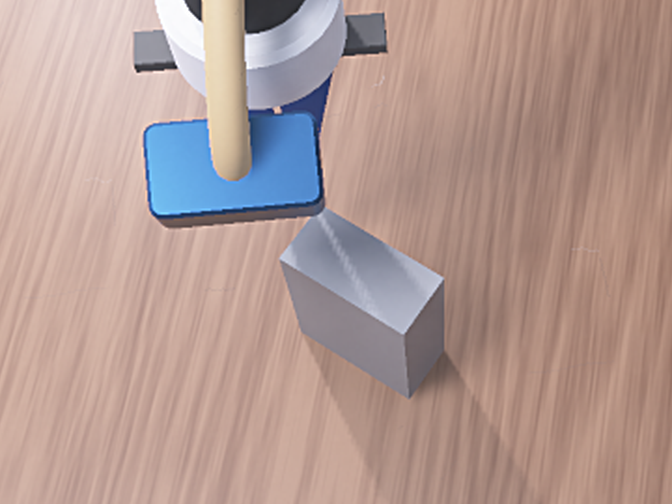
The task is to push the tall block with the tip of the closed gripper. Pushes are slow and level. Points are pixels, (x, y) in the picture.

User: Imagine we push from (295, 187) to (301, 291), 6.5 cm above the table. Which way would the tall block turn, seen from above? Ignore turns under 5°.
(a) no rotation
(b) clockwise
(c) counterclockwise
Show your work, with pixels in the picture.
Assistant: In the picture, it goes mostly down.
The center of mass is at (367, 307). Projected to the push's height, it's at (364, 291).
The push's line passes left of the center of mass.
Pushing down, left of the center of mass, turns it counterclockwise.
Answer: c
